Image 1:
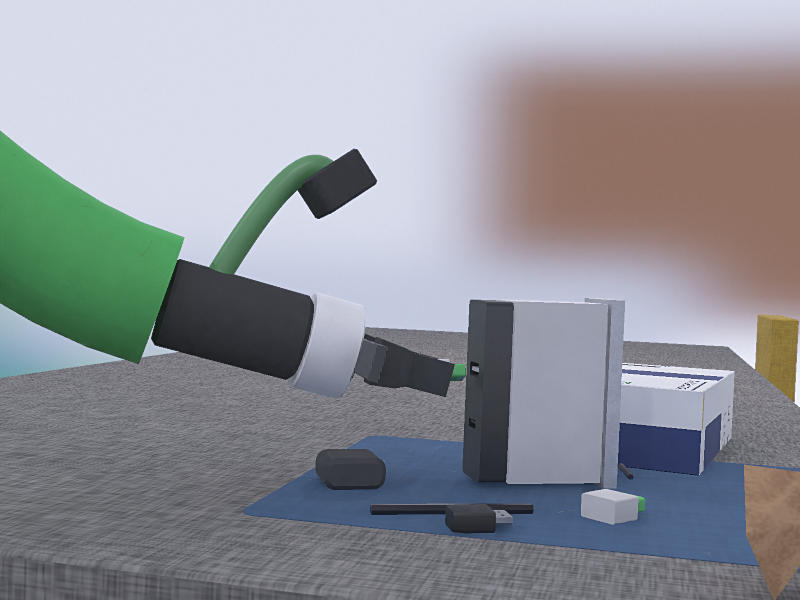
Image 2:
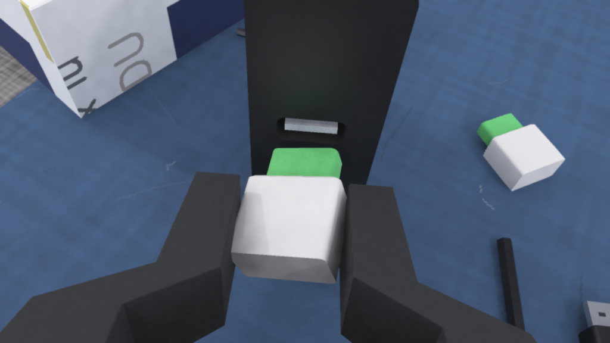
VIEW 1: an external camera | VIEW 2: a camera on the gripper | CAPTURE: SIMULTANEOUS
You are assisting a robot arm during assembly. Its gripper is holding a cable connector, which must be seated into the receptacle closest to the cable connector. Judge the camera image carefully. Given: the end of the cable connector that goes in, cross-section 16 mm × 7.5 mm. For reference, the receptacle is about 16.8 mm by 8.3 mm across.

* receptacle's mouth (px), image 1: (474, 369)
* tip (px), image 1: (463, 372)
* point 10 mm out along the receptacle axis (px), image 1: (457, 368)
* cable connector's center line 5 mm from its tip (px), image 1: (455, 372)
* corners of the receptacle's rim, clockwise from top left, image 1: (470, 360), (479, 363), (478, 377), (469, 374)
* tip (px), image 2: (307, 156)
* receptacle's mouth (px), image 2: (310, 131)
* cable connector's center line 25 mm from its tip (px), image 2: (285, 251)
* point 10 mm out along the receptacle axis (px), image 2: (308, 164)
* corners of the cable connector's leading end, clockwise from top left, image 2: (271, 147), (337, 147), (343, 166), (280, 165)
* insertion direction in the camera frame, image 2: [0.06, -0.81, 0.58]
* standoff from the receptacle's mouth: 6 mm
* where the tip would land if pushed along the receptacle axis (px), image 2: (308, 136)
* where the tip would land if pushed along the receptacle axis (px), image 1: (474, 372)
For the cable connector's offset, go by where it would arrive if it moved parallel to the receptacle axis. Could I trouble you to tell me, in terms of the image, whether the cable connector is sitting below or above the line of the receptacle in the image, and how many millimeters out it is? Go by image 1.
Below, 2 mm
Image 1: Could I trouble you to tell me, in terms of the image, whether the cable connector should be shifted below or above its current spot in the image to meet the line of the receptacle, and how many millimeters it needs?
Above, 2 mm
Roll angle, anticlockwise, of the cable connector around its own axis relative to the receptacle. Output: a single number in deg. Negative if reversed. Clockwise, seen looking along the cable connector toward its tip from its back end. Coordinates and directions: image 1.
17.9
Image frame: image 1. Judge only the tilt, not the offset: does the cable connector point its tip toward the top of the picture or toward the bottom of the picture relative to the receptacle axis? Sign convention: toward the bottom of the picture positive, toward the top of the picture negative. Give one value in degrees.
-1.4
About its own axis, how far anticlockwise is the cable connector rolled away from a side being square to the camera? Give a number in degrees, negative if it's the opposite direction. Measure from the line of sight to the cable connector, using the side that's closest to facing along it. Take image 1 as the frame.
11.7
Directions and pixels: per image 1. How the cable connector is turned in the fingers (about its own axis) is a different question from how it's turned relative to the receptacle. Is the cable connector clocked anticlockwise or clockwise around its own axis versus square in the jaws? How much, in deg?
anticlockwise, 18.0 degrees
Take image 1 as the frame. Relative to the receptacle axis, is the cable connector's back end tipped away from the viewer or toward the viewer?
away
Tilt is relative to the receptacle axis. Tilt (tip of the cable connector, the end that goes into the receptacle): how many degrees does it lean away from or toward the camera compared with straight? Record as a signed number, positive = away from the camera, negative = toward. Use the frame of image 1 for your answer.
-7.9°
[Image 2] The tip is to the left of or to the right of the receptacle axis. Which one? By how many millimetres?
0 mm
